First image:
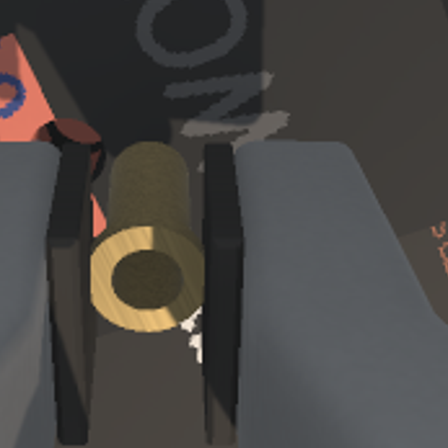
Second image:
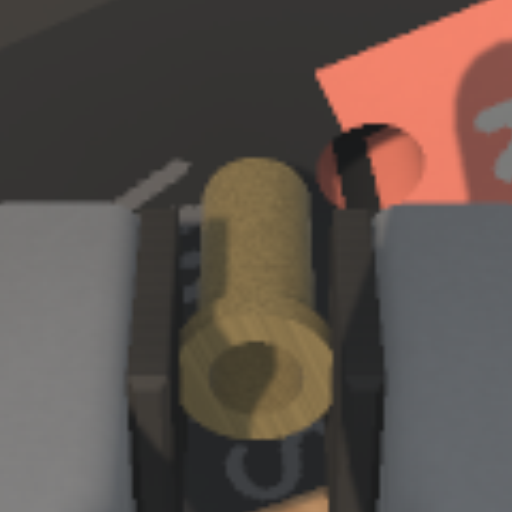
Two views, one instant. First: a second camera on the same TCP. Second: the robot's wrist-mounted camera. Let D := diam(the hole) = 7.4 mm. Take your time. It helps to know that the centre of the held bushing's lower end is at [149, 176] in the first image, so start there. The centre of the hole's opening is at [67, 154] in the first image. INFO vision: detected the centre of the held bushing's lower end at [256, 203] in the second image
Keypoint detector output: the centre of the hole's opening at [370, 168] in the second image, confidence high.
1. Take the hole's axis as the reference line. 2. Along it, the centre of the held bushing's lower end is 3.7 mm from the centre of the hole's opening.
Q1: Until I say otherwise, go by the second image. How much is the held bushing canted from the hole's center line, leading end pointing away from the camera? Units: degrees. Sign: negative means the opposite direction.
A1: 4
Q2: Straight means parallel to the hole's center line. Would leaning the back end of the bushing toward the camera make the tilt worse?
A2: Yes
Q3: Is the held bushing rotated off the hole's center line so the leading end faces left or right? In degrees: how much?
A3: right, 4°
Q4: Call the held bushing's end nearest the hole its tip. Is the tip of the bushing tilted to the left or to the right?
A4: The tip is tilted to the right.
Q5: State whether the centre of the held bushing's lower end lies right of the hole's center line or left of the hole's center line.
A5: left
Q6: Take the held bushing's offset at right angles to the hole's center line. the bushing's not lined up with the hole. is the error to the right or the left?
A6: to the left
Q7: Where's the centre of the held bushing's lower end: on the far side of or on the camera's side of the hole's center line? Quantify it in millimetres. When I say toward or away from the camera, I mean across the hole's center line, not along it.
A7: camera's side, 1.8 mm
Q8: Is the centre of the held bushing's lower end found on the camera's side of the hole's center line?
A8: yes
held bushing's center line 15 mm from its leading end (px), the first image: [147, 260]
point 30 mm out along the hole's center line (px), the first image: [0, 315]
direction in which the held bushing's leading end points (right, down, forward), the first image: [0.00, -0.52, 0.85]
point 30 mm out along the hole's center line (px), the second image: [443, 486]
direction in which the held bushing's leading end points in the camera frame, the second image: [0.00, -0.64, 0.77]
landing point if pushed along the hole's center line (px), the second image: [251, 170]
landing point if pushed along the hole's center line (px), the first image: [153, 160]
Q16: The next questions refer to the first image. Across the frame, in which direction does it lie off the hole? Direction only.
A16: right
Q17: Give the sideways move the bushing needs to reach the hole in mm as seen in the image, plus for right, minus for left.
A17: -7.9 mm
